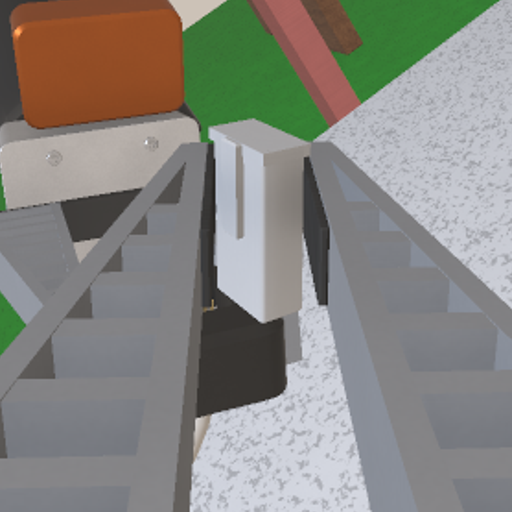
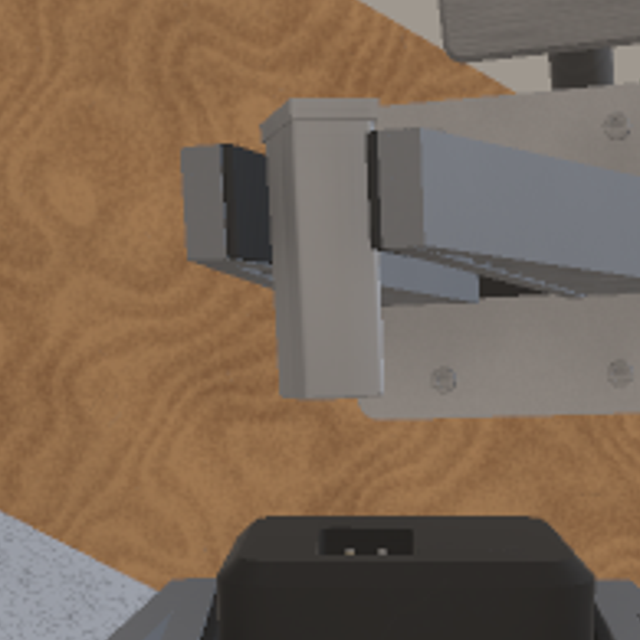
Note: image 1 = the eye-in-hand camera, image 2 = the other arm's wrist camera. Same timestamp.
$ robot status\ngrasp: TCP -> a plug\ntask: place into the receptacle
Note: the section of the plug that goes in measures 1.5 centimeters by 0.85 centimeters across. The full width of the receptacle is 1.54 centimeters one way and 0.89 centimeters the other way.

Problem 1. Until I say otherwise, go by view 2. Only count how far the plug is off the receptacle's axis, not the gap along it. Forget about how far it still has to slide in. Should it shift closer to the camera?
Yes

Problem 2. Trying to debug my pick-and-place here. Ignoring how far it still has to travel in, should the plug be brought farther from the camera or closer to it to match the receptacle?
Closer

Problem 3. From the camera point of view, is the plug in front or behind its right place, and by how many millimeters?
Behind, 27.1 mm

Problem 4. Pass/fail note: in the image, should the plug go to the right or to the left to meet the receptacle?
To the right

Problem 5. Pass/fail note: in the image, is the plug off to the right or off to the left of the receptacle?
Off to the left

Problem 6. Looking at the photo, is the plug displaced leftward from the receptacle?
Yes

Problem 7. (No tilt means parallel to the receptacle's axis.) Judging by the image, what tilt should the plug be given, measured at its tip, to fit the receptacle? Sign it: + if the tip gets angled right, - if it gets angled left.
-3°

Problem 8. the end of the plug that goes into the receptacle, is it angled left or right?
right

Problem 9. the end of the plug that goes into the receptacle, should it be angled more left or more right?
left
